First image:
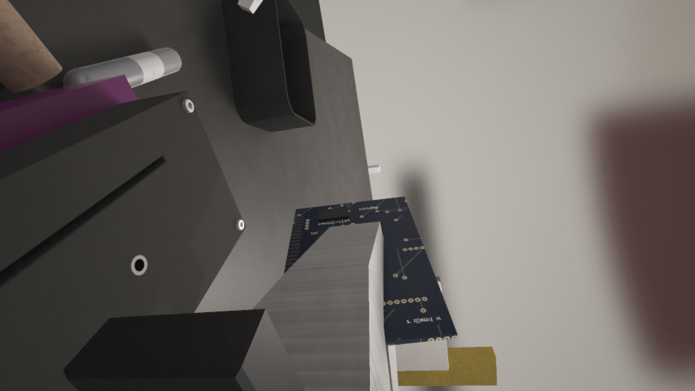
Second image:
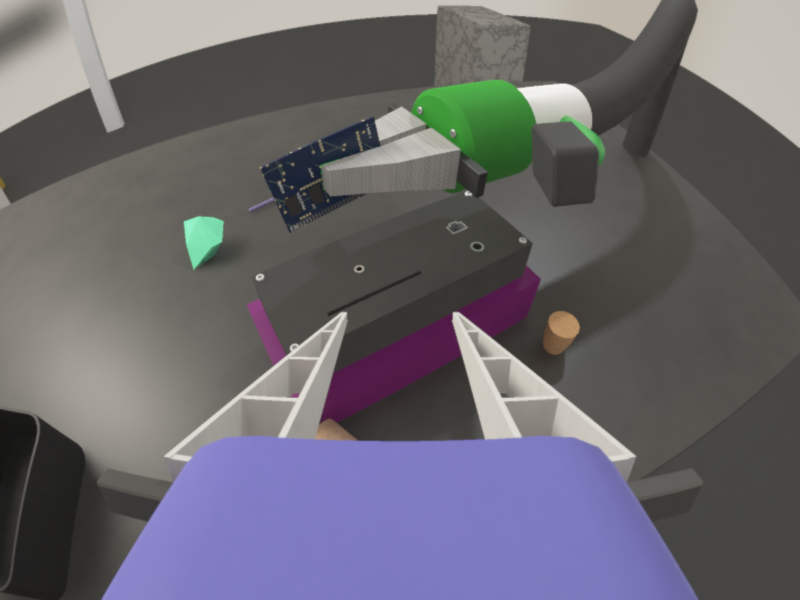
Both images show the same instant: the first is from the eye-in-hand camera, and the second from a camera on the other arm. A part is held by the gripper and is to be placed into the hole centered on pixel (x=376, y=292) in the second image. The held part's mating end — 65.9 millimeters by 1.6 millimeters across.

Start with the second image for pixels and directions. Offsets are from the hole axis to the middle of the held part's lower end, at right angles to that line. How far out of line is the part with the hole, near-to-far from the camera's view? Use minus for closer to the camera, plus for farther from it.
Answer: +27.4 mm

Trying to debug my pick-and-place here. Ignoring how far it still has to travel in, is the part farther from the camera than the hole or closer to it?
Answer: Farther

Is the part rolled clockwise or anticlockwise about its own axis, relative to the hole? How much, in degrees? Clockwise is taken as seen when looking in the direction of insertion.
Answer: clockwise, 1 degree
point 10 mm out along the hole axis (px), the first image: (128, 202)
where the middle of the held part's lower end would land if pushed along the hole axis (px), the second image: (347, 263)
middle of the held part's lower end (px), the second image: (340, 206)
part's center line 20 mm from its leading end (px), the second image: (330, 178)
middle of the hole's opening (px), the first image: (99, 206)
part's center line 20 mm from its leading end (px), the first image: (346, 257)
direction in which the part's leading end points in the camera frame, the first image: [-0.99, 0.12, 0.02]
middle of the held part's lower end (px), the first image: (286, 264)
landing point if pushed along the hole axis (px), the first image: (158, 274)
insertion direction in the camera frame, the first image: [-0.98, 0.11, 0.18]
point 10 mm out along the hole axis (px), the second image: (375, 281)
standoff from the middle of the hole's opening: 47.8 mm

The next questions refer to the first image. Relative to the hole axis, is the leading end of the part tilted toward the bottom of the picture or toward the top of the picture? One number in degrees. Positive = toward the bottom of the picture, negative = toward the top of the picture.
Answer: 1

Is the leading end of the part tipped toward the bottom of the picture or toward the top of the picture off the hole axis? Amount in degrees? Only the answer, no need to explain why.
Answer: down, 1 degree

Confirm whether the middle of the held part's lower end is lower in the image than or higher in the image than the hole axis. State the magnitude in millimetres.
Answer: lower, 23.6 mm

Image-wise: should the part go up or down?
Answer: Up
